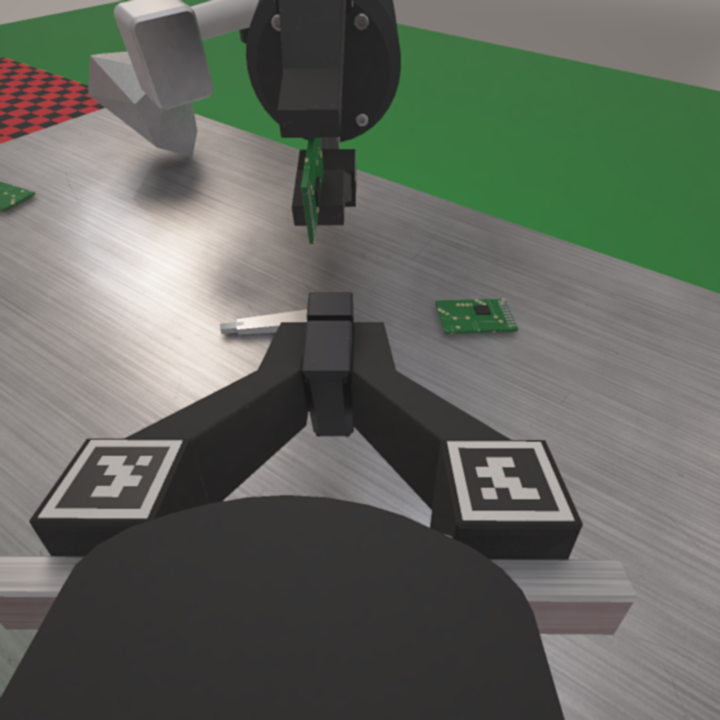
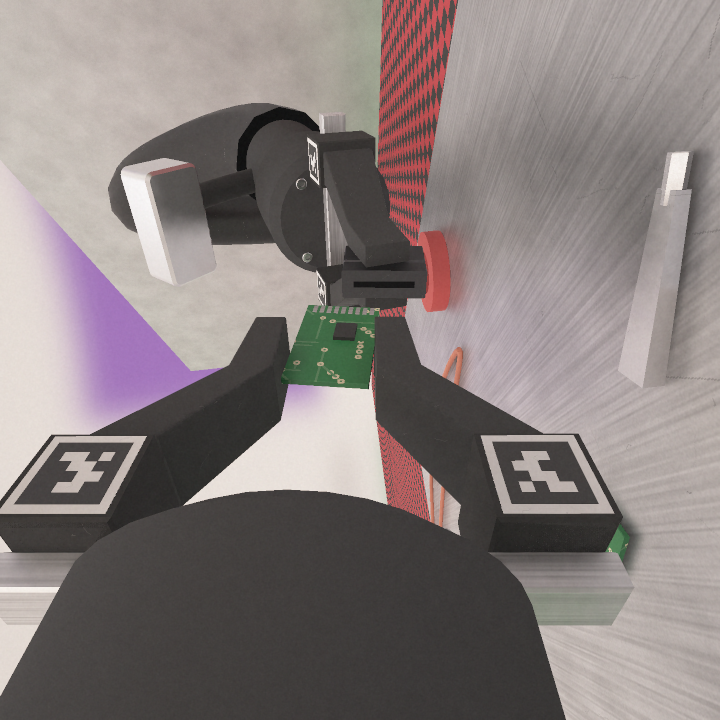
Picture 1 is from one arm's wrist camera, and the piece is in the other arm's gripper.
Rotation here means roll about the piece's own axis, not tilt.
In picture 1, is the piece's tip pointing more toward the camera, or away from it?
Toward
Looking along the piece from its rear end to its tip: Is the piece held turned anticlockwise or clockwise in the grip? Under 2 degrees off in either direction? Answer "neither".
neither
